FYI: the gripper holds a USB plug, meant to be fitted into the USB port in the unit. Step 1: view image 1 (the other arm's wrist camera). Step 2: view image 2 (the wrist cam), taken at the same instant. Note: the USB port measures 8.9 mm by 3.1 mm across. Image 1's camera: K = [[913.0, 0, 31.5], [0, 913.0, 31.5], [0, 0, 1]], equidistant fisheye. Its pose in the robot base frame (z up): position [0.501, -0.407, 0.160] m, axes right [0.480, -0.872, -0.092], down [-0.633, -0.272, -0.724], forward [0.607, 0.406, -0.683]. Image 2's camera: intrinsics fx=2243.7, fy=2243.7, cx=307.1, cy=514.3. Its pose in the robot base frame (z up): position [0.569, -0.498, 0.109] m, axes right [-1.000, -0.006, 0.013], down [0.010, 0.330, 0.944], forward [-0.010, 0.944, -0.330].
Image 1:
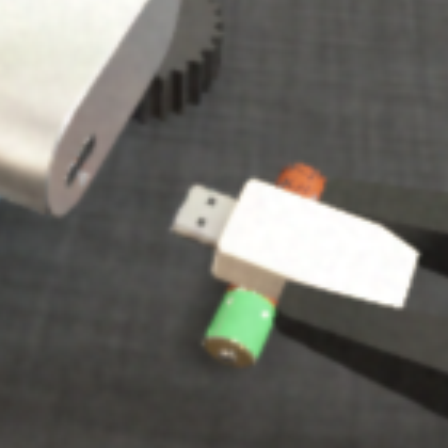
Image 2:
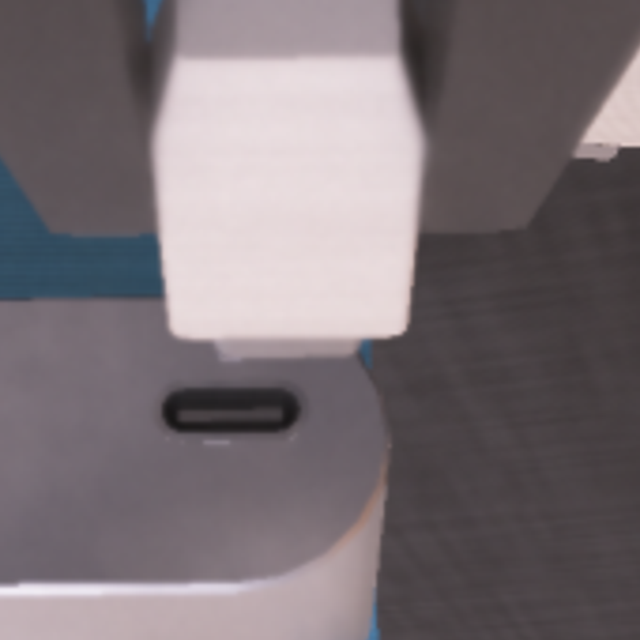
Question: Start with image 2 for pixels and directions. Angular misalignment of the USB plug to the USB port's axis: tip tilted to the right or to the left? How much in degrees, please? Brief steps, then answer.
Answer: Tip at (288, 338)
30 mm back along its center line: (287, 29)
If it were straight, that would be at (285, 60)
The difference has a component of 3.1 px to the right
At about 22.91 px/mm, that's 3.1 / 22.91 = 0.1 mm
Its back end leans asin(0.1 / 30) = 0° that way
Final answer: 0°

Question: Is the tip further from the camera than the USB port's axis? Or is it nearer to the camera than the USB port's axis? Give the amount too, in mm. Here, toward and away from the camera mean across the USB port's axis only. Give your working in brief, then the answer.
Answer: Image 2: tip at (288, 338), USB port at (231, 410)
Image 1: tip at (182, 208), USB port at (81, 160)
Let g be the gap along the axis, d the offset away from image 2's camera, and s the offset to the right in image 2
s ≈ 3.6 mm
In image 2 it looks 3.8 mm out along the axis: 0.37 g + 0.93 d - 0.03 s = 3.8
In image 1 it looks 15.2 mm out along the axis: 0.95 g + 0.27 d - 0.17 s = 15.2
Solving: g = 17.4 mm, d = -2.7 mm
Final answer: Nearer, 2.7 mm

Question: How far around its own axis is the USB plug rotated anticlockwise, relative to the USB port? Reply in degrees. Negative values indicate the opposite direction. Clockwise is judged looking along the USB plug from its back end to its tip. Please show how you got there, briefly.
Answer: Across its tip, its midline runs from (215, 339) to (361, 338)
Matched to the USB port, that would run from (215, 339) to (361, 338)
So it's rolled about 0°
Final answer: 0

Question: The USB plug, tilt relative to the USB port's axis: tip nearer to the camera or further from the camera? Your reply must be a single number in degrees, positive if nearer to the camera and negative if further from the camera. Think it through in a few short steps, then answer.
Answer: Tip at (288, 338)
30 mm back along its center line: (287, 29)
If it were straight, that would be at (285, 60)
The difference has a component of 31.2 px further from the camera
At about 20.05 px/mm, that's 31.2 / 20.05 = 1.6 mm
Its back end leans asin(1.6 / 30) = 3° that way, so its tip points nearer to the camera
Final answer: 3

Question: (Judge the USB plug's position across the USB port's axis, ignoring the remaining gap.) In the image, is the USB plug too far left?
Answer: No

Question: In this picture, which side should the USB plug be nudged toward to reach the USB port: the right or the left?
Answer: It should be nudged toward the left.
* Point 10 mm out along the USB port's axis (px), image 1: (143, 182)
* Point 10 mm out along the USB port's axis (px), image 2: (226, 347)
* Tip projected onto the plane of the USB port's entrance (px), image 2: (289, 449)
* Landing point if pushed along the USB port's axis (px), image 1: (68, 167)
